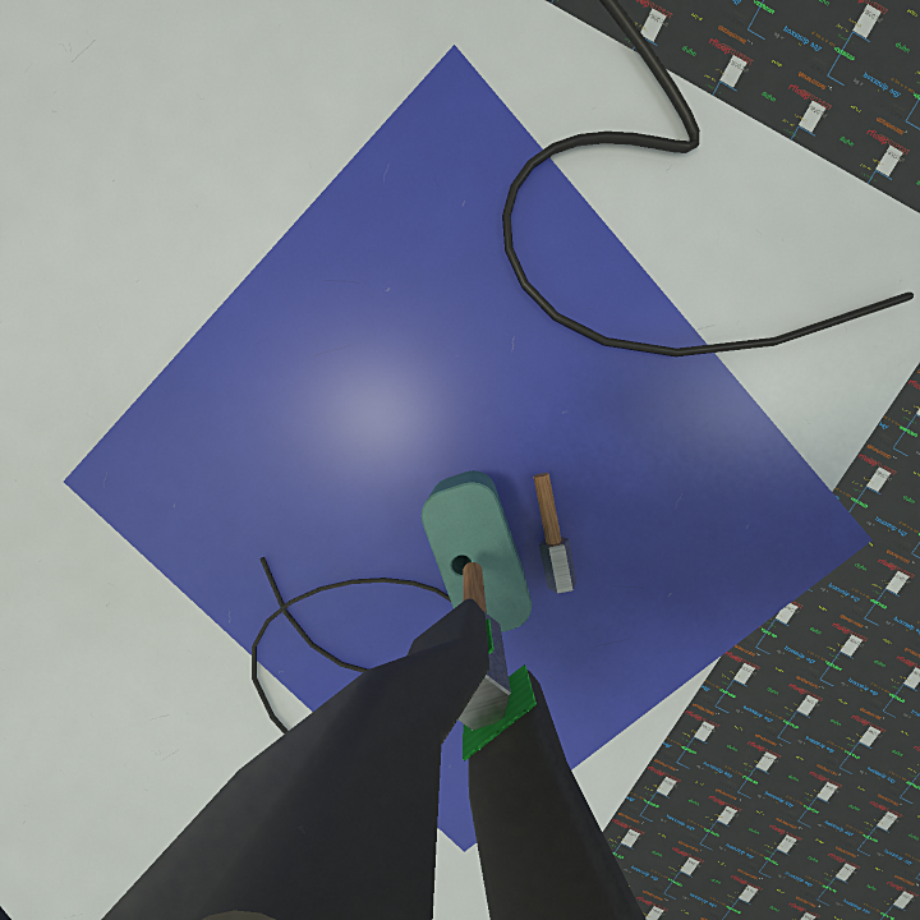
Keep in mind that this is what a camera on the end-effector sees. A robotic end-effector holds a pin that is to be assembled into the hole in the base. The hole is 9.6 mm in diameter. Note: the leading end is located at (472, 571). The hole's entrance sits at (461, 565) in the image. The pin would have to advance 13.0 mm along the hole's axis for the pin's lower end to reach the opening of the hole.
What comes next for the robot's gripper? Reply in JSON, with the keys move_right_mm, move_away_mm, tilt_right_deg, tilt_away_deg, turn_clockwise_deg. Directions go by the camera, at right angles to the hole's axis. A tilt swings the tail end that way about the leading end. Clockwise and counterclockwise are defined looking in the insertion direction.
{"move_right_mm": -4.9, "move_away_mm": 4.3, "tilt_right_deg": -3, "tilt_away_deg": -3, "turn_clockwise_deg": 0}
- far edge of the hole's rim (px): (461, 575)
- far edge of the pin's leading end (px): (471, 579)
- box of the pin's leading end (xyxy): [463, 562, 482, 579]
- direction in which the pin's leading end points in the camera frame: [-0.03, -0.18, 0.98]
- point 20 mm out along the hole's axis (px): (459, 588)
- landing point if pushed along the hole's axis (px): (473, 557)
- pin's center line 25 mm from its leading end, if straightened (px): (470, 604)
